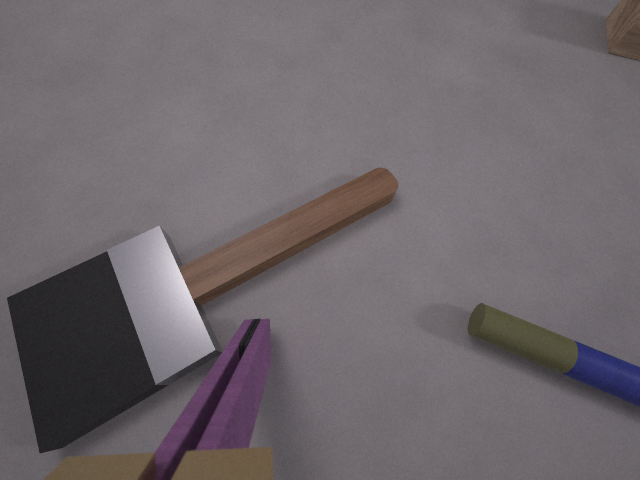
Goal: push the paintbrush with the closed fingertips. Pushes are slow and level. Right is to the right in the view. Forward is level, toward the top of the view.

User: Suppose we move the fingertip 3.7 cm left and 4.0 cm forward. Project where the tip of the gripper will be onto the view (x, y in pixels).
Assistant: [191, 257]

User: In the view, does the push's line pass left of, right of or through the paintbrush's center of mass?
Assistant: Right of it

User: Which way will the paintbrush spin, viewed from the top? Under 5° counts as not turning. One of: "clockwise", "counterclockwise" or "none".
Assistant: counterclockwise

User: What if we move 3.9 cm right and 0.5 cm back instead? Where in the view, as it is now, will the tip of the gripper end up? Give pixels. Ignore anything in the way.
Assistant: [343, 354]

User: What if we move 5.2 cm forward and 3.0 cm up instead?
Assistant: [256, 208]

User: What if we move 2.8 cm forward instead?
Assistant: [262, 280]

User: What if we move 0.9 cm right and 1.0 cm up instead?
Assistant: [276, 338]
